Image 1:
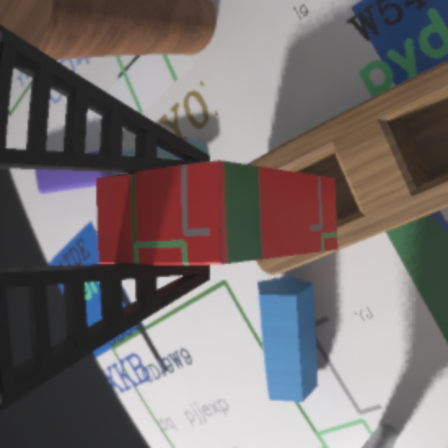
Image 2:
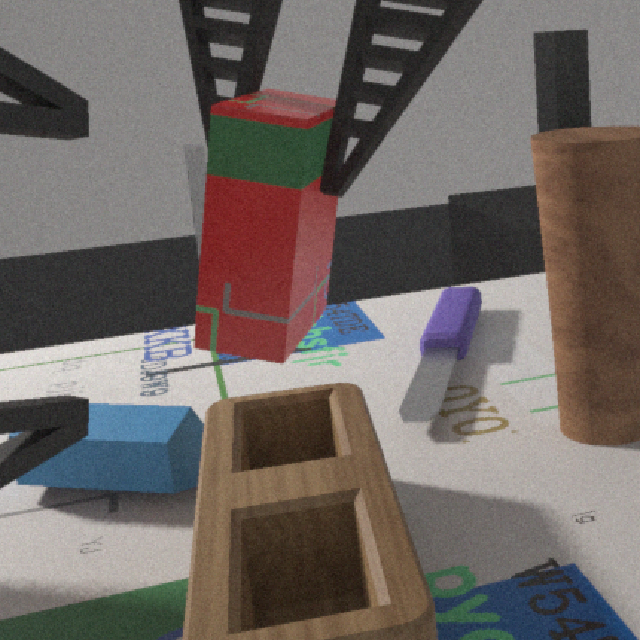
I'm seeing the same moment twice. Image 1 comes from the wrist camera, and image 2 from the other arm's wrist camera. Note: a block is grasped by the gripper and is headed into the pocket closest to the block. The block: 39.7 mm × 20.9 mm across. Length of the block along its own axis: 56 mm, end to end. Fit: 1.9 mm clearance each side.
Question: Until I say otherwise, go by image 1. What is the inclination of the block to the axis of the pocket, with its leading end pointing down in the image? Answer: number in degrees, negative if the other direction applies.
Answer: 12
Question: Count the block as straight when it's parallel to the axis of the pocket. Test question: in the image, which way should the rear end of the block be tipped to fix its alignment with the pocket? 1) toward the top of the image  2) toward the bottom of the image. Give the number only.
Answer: 2
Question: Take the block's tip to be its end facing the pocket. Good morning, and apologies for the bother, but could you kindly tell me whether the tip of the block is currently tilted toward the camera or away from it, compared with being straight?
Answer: Away
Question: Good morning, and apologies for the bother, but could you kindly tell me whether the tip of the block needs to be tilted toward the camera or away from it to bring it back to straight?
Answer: Toward
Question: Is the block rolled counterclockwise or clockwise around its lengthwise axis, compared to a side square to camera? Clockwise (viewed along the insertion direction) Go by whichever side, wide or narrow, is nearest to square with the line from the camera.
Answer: Counterclockwise
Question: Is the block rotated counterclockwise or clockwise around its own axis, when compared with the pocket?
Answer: Clockwise
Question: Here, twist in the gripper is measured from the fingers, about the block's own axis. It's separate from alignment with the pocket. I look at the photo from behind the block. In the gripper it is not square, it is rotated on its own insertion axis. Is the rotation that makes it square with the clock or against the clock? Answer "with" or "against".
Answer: with
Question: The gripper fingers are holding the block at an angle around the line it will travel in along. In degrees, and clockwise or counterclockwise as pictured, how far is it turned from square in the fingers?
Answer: 3 degrees, counterclockwise
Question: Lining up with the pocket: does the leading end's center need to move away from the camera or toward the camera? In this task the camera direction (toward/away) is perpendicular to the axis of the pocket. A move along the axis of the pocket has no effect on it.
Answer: Away
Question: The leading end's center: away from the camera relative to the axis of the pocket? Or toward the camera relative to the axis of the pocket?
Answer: Toward
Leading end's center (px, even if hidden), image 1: (278, 217)
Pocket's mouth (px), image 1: (296, 203)
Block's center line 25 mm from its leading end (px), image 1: (230, 217)
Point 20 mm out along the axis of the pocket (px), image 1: (267, 214)
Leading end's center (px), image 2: (264, 328)
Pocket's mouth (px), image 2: (288, 426)
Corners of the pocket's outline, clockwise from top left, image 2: (240, 404), (328, 391), (343, 452), (240, 468)
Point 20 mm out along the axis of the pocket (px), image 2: (279, 354)
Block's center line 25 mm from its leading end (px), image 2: (274, 230)
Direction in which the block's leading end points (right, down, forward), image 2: [-0.15, 0.95, 0.27]
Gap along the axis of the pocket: 30.7 mm
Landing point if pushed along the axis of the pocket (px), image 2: (279, 444)
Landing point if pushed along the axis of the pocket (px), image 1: (322, 199)
